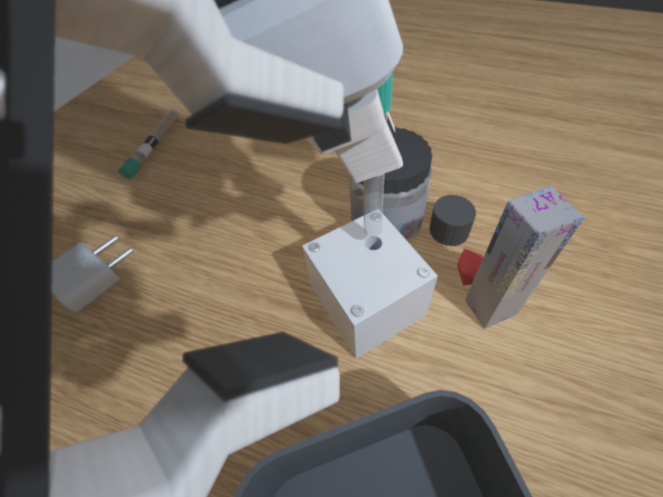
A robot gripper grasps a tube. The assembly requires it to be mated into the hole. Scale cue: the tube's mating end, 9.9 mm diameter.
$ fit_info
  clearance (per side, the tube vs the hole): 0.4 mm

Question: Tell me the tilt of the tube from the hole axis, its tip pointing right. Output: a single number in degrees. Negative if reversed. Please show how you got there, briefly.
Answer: Tip at (372, 231)
30 mm back along its center line: (373, 195)
If it were straight, that would be at (373, 195)
The difference has a component of 0.0 px right
At about 1.96 px/mm, that's 0.0 / 1.96 = 0.0 mm
Its top leans asin(0.0 / 30) = 0° that way
Answer: 0
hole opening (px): (373, 243)
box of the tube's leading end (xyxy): [364, 225, 380, 237]
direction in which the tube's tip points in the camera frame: [0.02, 0.64, 0.77]
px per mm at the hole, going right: 1.7
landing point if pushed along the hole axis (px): (372, 243)
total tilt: 0°
